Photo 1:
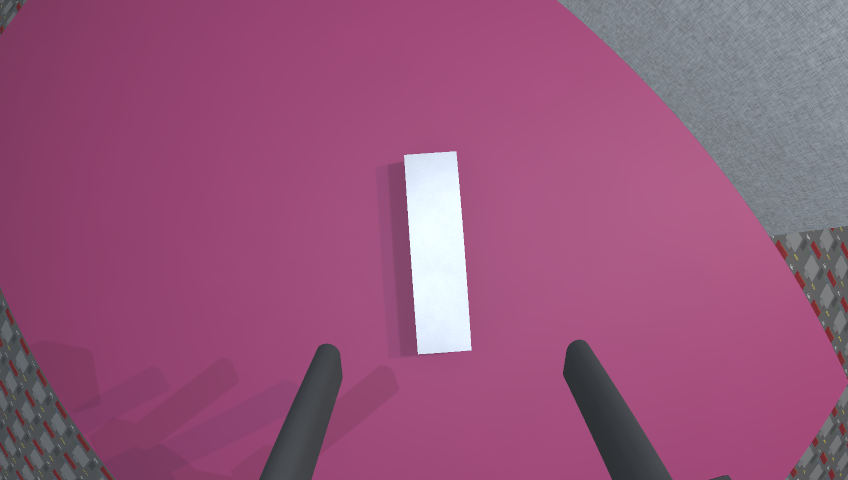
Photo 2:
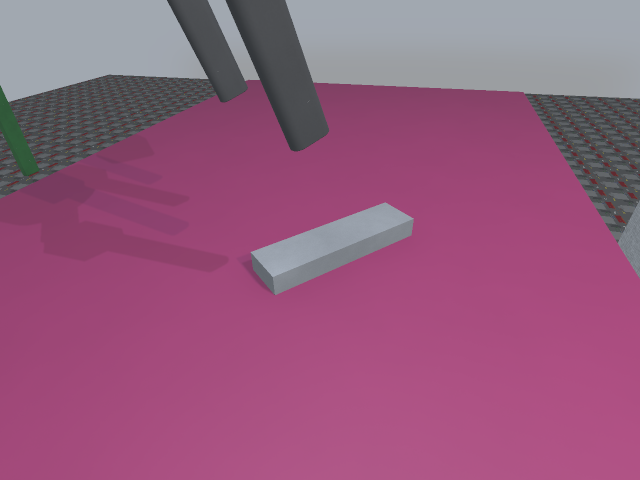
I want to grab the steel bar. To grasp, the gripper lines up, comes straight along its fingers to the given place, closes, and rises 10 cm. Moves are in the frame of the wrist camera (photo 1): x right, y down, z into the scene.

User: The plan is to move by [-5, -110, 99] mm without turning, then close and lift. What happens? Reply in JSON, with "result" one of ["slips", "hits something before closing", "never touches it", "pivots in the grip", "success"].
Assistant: {"result": "never touches it"}

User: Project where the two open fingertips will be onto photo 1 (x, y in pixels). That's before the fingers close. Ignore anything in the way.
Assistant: [361, 154] and [509, 153]

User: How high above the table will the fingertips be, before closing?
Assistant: 32 mm
